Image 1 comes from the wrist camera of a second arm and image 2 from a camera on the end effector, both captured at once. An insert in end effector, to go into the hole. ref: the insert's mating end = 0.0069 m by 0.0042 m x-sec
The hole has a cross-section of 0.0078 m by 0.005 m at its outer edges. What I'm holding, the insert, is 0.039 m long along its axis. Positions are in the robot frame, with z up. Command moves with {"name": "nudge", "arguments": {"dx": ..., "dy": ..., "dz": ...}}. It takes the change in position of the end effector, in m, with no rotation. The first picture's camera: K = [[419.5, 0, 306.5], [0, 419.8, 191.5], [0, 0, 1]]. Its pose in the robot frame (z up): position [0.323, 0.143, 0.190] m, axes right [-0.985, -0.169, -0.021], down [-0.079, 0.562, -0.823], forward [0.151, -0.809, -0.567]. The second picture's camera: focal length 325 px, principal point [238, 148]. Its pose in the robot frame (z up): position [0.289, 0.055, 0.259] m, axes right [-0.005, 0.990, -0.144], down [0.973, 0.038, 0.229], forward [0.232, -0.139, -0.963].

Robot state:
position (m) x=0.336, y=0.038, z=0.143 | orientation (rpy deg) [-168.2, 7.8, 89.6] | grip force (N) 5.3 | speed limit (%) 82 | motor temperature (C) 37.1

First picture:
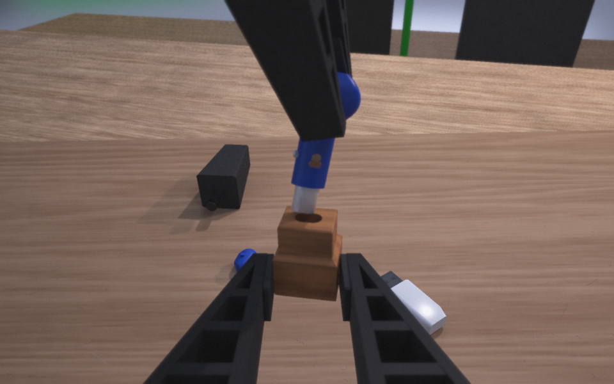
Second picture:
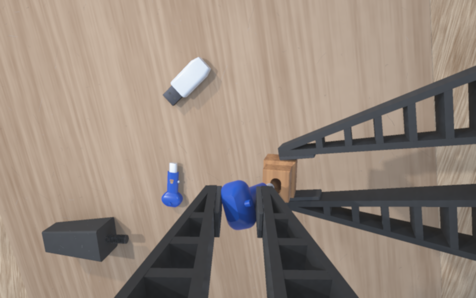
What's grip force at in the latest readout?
5.3 N
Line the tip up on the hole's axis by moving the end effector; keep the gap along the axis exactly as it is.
{"name": "nudge", "arguments": {"dx": -0.002, "dy": 0.002, "dz": 0.000}}
